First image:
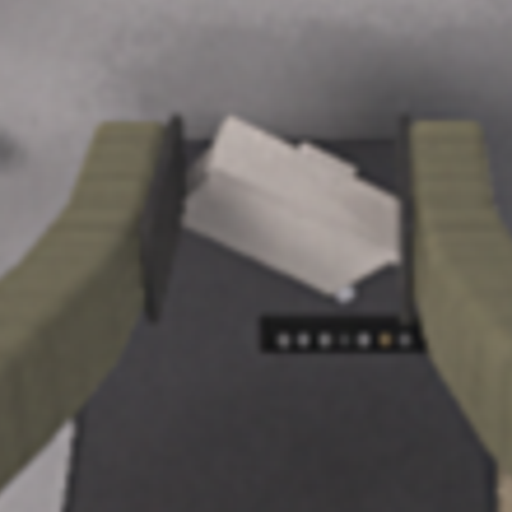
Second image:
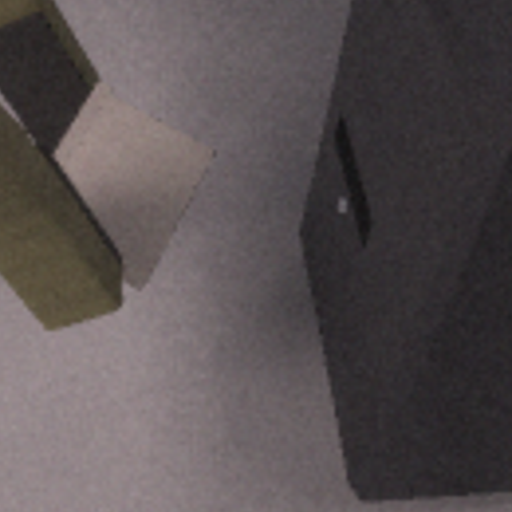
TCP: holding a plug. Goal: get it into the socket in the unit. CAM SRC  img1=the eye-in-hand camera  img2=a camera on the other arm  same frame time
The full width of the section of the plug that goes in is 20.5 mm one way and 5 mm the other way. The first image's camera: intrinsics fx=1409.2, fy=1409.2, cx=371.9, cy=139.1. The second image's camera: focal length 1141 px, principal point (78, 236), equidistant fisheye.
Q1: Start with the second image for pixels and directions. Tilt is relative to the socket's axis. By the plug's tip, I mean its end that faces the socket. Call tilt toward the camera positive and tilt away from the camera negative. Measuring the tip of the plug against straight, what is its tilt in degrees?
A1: +7°
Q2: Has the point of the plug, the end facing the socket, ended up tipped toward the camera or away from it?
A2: Toward the camera
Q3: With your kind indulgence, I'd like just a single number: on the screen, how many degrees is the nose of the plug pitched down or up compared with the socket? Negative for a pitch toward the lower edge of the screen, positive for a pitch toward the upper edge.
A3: -29°
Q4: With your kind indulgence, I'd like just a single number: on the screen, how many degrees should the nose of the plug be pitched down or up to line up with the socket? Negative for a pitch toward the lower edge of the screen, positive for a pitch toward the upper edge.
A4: +29°
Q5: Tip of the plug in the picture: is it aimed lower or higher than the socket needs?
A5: lower
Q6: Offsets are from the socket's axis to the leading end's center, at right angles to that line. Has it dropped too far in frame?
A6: Yes
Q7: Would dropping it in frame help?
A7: No
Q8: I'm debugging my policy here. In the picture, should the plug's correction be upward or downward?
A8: Upward
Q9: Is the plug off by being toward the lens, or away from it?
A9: Toward the lens, 7.5 mm.
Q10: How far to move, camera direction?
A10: 7.5 mm away from the camera.
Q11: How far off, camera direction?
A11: 7.5 mm too close to the camera.
